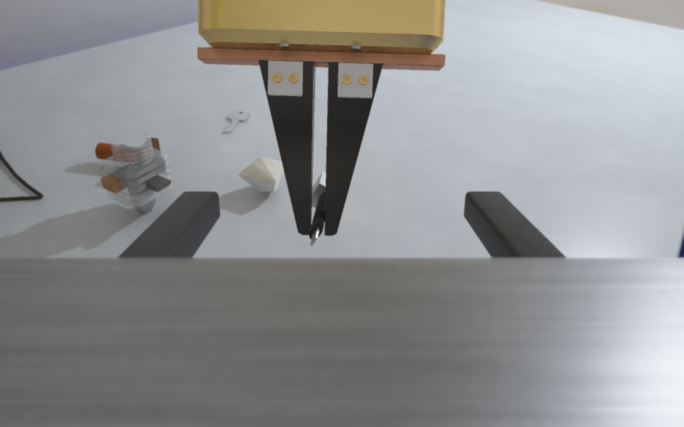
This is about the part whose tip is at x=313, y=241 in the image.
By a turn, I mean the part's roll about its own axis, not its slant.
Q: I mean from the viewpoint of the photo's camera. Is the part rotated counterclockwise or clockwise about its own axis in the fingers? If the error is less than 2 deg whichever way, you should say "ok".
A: clockwise
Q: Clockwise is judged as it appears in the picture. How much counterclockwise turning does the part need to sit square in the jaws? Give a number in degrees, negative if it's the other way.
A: 30
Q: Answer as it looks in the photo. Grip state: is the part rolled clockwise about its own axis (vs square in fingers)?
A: yes
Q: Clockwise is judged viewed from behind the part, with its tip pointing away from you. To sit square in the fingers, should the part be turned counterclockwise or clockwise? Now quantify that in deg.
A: clockwise, 30 deg
